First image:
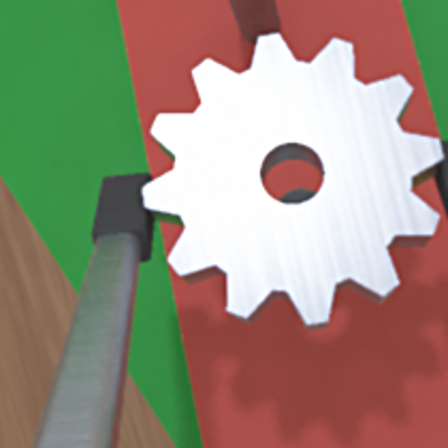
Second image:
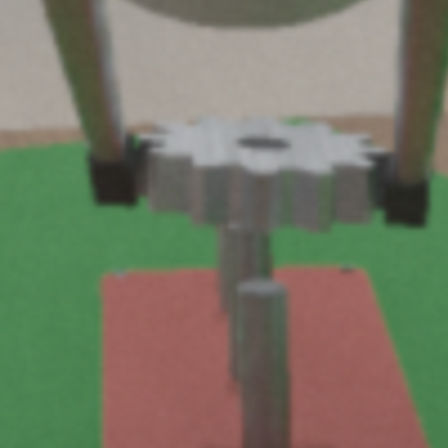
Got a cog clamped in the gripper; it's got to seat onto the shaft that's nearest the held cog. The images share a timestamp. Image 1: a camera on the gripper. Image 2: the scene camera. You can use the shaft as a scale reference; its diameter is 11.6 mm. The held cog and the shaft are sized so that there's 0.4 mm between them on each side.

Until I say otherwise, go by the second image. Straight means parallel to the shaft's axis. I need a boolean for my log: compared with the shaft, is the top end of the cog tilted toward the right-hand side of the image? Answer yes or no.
yes
